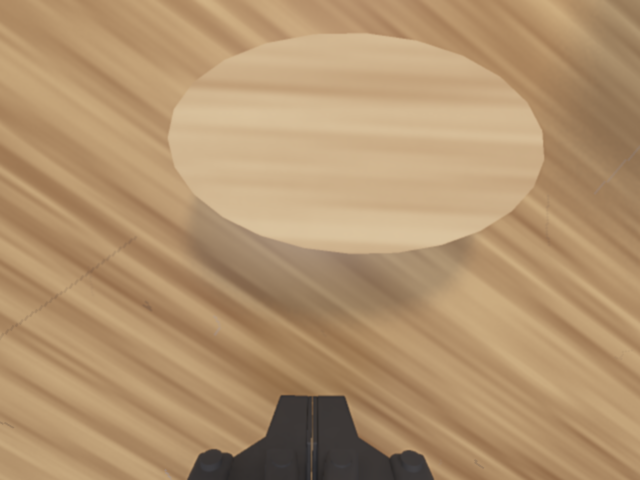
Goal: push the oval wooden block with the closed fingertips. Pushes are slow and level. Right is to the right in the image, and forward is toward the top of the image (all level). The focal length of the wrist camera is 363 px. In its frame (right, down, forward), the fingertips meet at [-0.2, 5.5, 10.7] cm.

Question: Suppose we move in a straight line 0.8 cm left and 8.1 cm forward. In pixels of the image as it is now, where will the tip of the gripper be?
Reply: [278, 142]

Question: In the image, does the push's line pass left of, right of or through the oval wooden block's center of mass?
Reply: Left of it

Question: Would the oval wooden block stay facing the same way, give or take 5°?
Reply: No
